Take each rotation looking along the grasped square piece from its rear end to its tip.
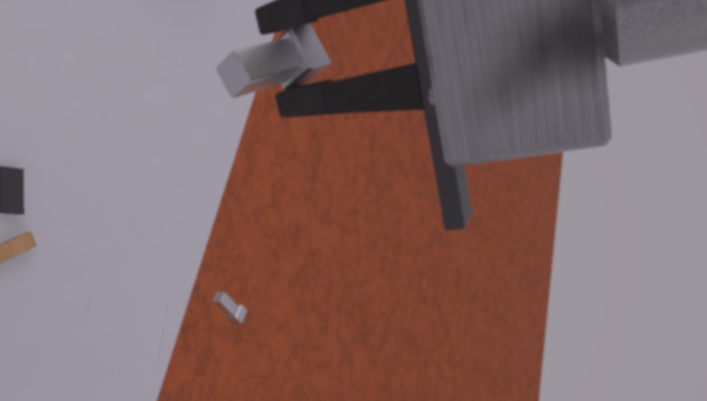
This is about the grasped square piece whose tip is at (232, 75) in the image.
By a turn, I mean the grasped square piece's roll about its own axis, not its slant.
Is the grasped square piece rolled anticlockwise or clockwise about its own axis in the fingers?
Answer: clockwise

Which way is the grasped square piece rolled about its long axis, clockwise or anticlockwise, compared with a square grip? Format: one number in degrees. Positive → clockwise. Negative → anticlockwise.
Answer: 21
